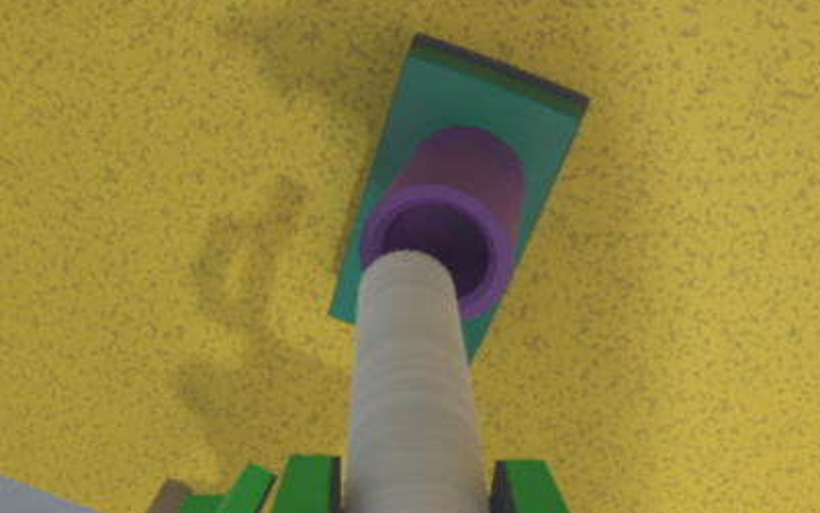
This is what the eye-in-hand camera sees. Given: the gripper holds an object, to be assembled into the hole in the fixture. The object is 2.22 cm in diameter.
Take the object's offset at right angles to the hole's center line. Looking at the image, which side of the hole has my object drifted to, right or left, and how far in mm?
Left, 2 mm

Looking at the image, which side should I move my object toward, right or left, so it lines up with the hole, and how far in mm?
Right, 2 mm

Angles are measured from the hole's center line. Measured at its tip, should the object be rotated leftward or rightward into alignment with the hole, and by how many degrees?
Rightward, 12°

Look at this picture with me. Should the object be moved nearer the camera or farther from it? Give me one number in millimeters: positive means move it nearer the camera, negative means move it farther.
+7 mm

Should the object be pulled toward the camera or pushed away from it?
pulled

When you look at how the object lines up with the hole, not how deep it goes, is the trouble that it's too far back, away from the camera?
Yes

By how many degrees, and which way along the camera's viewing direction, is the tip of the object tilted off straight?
5° away from the camera

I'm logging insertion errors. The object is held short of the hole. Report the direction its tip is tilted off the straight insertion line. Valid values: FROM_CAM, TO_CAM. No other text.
FROM_CAM

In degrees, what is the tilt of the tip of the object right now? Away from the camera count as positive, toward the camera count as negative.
+5°
